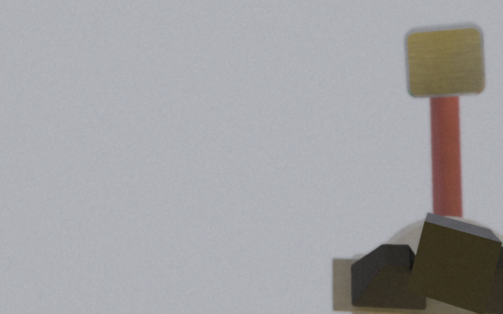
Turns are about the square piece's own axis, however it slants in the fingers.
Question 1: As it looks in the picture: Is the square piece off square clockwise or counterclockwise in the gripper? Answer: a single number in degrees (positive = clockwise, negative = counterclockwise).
16

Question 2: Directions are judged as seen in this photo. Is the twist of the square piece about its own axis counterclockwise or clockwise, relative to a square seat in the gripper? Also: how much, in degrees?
Clockwise, 16°

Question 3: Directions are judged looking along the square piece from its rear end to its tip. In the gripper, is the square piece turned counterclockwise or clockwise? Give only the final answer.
Counterclockwise

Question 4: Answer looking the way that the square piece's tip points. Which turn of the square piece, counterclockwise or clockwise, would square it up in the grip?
Clockwise
